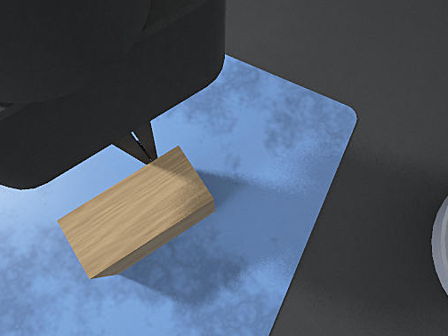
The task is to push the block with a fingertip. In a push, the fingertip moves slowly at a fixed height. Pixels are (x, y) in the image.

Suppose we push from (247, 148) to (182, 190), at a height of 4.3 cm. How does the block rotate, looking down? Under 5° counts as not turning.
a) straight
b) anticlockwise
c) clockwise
a
